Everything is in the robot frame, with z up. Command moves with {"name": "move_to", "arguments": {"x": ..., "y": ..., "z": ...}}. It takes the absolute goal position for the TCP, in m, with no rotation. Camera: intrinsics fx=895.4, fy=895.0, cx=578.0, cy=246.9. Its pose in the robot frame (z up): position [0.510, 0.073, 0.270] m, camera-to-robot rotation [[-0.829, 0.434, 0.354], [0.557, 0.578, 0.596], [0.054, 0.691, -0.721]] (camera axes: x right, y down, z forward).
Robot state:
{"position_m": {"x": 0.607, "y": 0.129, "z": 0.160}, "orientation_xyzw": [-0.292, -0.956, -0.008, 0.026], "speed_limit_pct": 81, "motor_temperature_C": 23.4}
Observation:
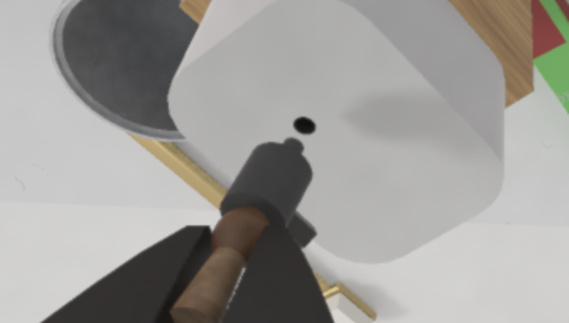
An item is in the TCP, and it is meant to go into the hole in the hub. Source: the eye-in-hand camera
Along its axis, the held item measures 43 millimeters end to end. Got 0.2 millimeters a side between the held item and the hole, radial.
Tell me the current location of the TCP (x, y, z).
{"x": 0.607, "y": 0.129, "z": 0.160}

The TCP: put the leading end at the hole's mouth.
{"name": "move_to", "arguments": {"x": 0.608, "y": 0.131, "z": 0.152}}

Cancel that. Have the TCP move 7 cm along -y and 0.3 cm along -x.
{"name": "move_to", "arguments": {"x": 0.604, "y": 0.059, "z": 0.160}}
